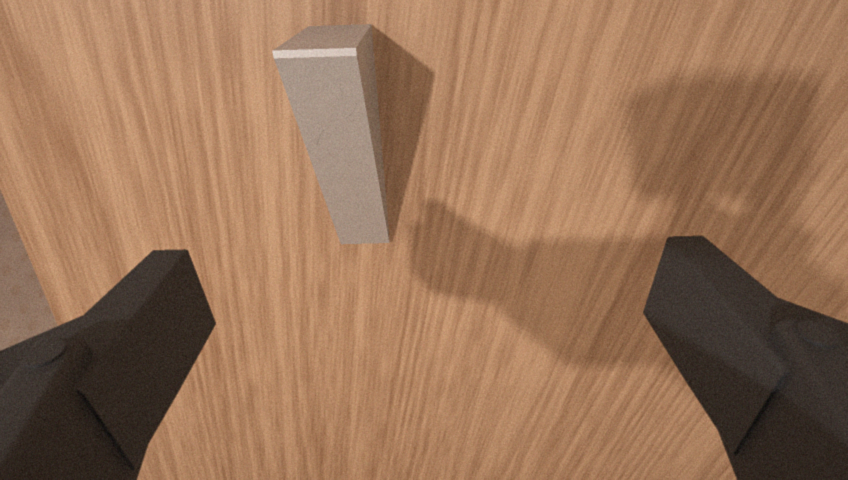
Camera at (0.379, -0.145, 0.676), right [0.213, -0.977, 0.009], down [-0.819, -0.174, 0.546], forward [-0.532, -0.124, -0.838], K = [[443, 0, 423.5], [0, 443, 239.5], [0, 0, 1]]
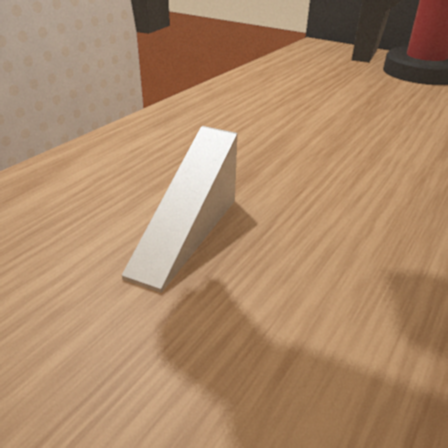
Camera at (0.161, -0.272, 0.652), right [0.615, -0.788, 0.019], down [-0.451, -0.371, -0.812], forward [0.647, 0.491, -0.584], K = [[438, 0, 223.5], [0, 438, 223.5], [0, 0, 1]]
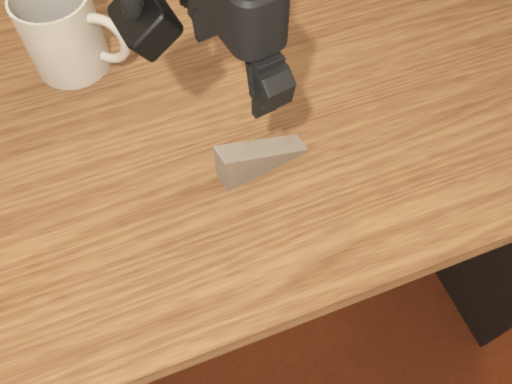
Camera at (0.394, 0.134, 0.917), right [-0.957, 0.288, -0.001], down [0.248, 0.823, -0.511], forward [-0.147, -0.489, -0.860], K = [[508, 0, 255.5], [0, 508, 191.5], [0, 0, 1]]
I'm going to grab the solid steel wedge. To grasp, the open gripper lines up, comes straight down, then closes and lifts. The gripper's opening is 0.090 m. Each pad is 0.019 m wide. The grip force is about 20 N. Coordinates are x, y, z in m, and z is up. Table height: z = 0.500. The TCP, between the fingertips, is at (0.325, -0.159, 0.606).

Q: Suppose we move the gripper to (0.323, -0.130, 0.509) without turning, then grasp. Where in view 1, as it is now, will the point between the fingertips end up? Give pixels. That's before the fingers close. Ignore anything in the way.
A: (347, 114)

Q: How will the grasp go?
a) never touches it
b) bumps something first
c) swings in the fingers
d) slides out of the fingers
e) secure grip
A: e
